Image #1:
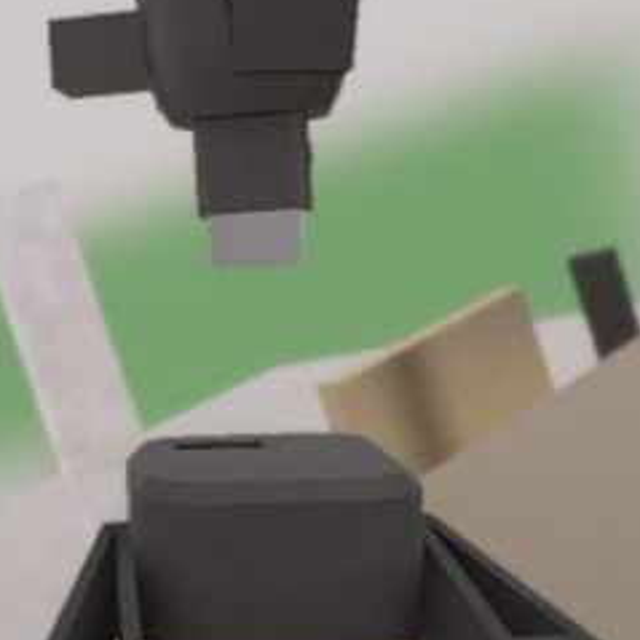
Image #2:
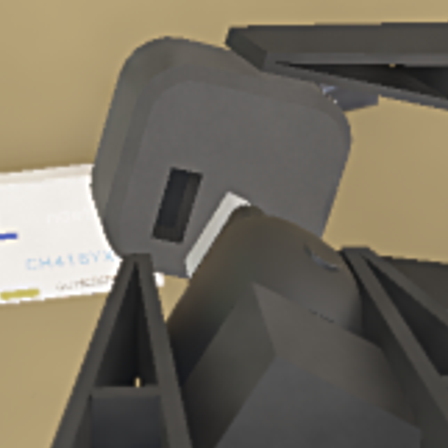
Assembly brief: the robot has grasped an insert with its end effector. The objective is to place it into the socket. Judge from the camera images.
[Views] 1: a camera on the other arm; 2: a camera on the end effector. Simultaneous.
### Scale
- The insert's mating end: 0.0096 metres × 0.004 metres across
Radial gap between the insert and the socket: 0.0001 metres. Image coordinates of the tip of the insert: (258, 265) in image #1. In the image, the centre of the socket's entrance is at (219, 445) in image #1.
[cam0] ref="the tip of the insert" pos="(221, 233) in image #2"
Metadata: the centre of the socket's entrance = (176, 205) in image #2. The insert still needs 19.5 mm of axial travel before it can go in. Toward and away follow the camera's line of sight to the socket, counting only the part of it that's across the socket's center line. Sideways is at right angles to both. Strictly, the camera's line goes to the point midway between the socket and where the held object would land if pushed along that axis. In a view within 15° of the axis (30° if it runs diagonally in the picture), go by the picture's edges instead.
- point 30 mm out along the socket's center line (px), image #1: (215, 167)
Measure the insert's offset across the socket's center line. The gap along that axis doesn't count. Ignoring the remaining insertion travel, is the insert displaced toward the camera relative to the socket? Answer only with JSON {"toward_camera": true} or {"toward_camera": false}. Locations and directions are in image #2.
{"toward_camera": true}
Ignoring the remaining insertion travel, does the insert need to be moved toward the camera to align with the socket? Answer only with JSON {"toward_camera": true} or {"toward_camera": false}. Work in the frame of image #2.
{"toward_camera": false}
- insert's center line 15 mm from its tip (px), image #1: (249, 126)
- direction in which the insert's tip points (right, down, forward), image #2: [-0.02, -0.25, 0.97]
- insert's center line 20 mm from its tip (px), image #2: (247, 314)
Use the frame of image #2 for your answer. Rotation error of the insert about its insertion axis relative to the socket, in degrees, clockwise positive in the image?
+14
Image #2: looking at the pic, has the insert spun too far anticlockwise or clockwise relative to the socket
clockwise
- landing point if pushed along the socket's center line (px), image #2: (188, 174)
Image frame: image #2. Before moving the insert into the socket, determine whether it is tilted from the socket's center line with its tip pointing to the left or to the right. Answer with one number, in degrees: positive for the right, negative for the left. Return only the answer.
5
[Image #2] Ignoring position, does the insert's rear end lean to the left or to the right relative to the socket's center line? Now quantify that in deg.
5° left
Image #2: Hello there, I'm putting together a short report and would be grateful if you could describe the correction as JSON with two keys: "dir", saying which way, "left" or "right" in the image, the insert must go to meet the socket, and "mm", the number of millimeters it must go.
{"dir": "left", "mm": 3.2}
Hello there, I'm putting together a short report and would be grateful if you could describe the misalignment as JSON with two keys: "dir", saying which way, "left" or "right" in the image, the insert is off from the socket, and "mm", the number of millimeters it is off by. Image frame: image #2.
{"dir": "right", "mm": 3.2}
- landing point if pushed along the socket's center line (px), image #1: (261, 444)
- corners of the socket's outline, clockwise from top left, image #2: (171, 167), (203, 174), (181, 244), (150, 237)
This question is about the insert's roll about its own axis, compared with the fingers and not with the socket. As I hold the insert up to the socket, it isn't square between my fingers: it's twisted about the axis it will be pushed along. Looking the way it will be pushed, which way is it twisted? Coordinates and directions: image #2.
Clockwise
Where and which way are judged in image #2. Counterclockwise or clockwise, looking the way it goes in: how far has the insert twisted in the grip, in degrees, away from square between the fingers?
clockwise, 31 degrees
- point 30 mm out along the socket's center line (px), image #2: (228, 309)
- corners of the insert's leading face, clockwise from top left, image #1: (213, 267), (299, 261), (302, 262), (219, 268)
